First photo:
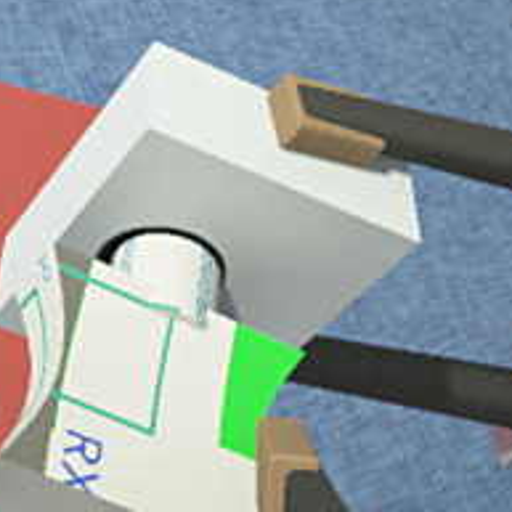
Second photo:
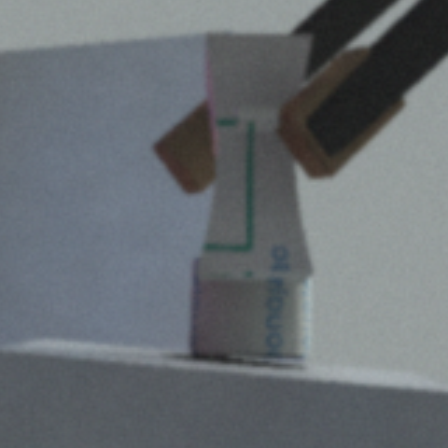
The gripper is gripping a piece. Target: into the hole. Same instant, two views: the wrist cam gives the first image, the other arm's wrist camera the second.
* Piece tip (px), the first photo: (166, 266)
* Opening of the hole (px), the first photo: (159, 269)
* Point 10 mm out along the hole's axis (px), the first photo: (156, 328)
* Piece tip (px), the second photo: (249, 355)

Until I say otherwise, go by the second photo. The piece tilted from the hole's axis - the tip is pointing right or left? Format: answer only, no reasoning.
Right

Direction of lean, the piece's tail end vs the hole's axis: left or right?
Left
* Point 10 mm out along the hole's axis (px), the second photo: (239, 281)

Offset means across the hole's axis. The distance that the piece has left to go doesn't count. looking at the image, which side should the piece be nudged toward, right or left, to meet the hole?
left
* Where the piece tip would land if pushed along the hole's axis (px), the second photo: (249, 362)
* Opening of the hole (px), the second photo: (233, 361)
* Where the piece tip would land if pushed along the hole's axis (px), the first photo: (167, 261)
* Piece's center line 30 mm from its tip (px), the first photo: (135, 469)
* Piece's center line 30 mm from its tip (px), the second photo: (253, 128)

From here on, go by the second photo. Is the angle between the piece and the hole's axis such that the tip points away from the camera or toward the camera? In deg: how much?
Toward, 3°
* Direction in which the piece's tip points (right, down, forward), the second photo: [-0.02, 0.93, -0.38]
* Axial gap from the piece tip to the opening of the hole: 0.8 mm
